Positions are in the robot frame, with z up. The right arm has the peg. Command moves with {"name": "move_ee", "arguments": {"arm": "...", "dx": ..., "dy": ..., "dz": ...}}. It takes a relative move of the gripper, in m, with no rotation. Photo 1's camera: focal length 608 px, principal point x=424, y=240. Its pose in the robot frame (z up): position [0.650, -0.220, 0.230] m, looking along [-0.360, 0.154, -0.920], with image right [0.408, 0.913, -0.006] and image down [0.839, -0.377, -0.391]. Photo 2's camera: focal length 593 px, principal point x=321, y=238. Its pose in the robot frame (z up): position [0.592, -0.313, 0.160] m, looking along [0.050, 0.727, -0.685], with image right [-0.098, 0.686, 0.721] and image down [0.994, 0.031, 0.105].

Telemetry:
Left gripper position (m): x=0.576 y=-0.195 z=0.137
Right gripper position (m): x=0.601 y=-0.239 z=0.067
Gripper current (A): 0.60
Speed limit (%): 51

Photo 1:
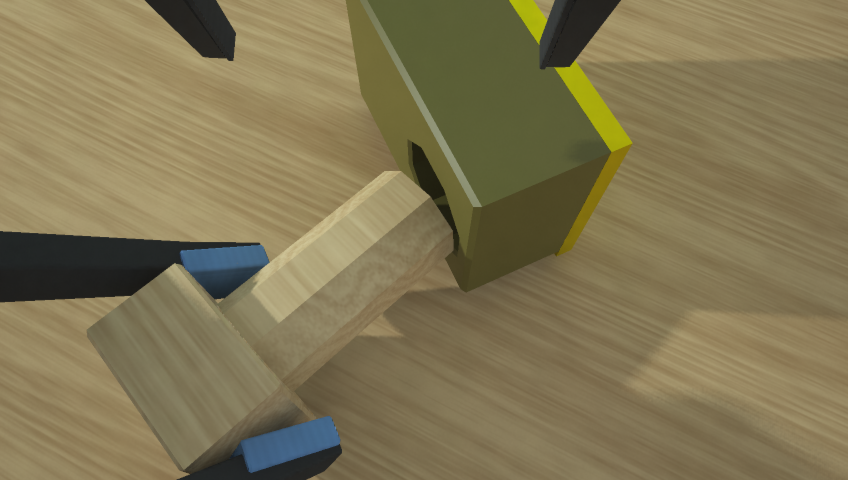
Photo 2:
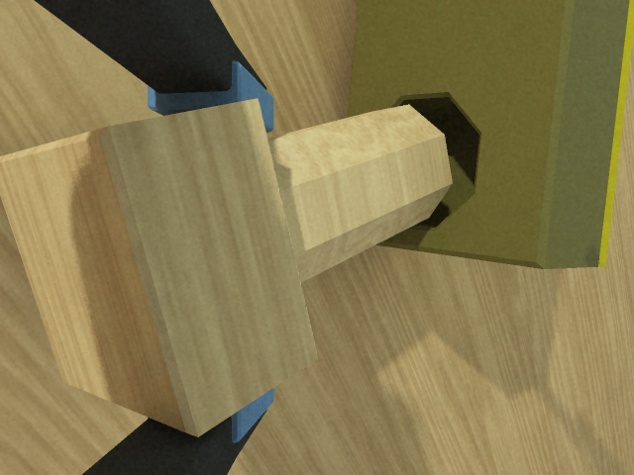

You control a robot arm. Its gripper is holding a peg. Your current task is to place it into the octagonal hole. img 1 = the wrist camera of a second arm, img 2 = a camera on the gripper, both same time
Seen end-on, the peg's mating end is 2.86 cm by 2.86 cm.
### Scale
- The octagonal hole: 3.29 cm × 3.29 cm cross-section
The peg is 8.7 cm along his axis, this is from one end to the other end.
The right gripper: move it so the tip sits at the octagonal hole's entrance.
{"name": "move_ee", "arguments": {"arm": "right", "dx": -0.001, "dy": 0.005, "dz": 0.002}}
